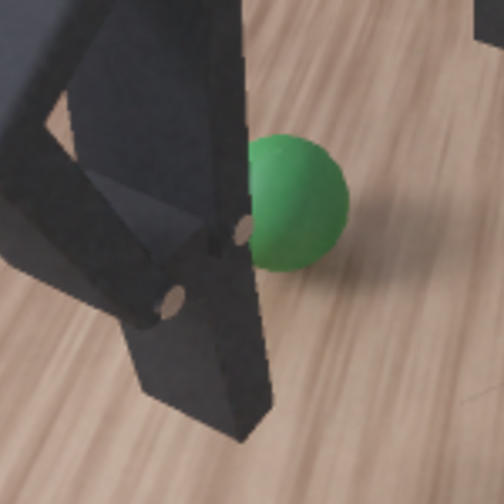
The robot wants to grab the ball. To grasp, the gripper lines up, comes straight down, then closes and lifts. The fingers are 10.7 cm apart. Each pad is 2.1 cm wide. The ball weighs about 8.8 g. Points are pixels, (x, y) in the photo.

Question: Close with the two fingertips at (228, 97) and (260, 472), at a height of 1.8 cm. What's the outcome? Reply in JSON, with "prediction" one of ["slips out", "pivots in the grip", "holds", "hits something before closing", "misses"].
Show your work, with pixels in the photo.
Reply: Way in: clear.
The fingers overlap it by 1.2 cm from their tips.
Width at the pads: 2.9 cm
Once gripped, the pads press on it about 10° from head-on.
Weight: about 8.8 g
Center of mass: (281, 202), 0.7 cm horizontally from the middle of where it's gripped
The pads can hold that.
Answer: {"prediction": "holds"}
